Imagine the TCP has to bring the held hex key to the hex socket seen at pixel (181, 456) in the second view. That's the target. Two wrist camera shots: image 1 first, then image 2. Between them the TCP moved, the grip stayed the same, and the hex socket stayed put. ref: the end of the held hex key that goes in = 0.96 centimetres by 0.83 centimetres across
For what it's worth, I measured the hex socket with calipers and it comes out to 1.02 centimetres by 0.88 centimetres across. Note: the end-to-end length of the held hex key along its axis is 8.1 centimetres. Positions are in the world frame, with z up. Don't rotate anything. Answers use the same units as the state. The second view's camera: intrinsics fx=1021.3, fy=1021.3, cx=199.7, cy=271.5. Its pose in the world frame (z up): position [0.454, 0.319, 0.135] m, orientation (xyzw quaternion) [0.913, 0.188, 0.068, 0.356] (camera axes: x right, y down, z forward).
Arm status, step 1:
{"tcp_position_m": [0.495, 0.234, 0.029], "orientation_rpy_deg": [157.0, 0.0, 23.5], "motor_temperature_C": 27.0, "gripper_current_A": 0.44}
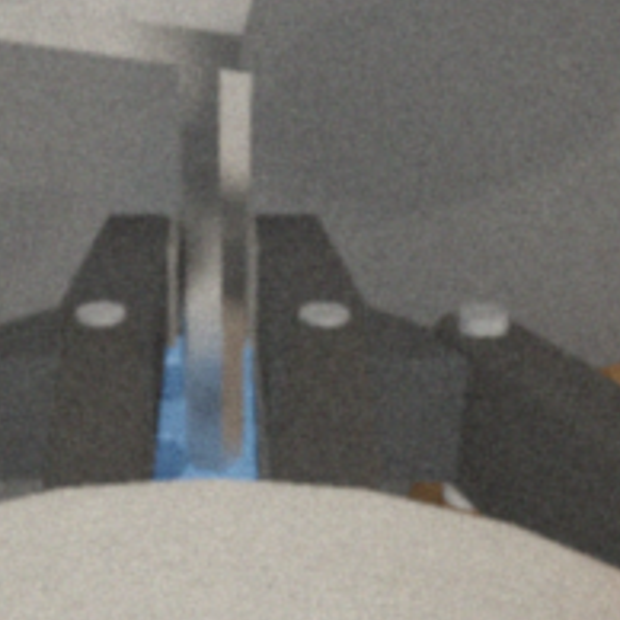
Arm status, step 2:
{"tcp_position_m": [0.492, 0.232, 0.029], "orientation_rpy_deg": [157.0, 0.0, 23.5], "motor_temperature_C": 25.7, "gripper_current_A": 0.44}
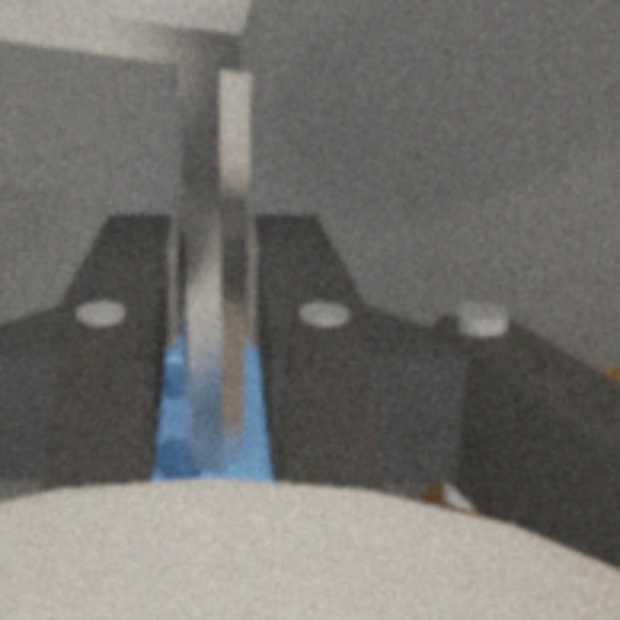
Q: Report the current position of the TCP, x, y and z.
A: [0.492, 0.232, 0.029]
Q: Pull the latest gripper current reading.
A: 0.44 A
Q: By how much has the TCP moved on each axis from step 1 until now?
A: [-0.003, -0.002, 0.000]
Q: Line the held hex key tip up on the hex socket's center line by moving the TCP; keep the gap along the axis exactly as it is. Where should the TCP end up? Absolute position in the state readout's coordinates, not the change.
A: [0.487, 0.230, 0.029]
